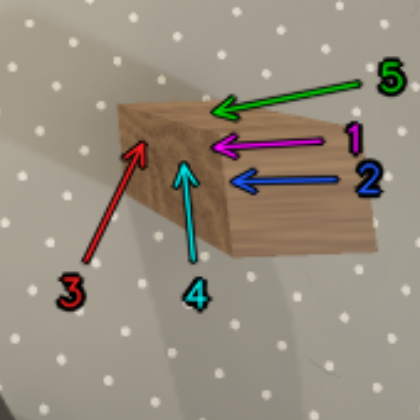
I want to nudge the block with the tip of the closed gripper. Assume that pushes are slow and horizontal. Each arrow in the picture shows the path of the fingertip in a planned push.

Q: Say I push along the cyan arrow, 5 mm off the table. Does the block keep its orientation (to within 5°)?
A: Yes.

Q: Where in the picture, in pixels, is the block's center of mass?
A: (226, 166)

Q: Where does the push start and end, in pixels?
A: From (193, 260) to (183, 165)
